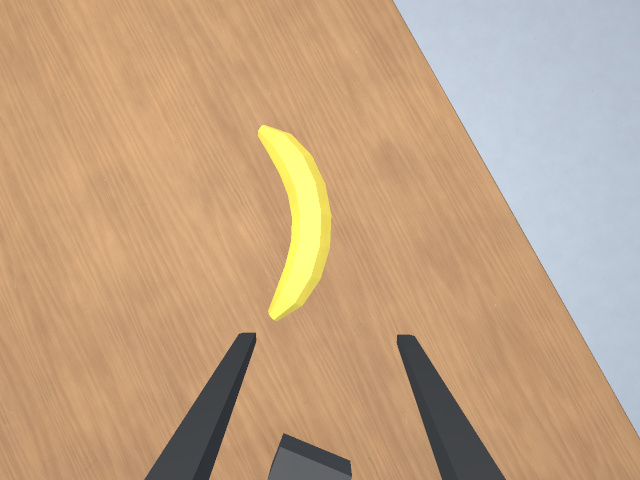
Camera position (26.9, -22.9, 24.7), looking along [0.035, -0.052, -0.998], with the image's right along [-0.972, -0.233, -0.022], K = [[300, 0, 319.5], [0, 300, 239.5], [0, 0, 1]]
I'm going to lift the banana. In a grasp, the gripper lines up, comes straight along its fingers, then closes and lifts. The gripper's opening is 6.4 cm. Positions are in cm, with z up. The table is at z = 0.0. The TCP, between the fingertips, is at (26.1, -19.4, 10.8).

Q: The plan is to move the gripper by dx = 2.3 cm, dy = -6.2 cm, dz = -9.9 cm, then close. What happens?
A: It's held firmly, and lifts cleanly.

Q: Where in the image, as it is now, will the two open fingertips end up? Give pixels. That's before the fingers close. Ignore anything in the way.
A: (276, 221) and (356, 221)

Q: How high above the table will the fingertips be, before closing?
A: 0.9 cm
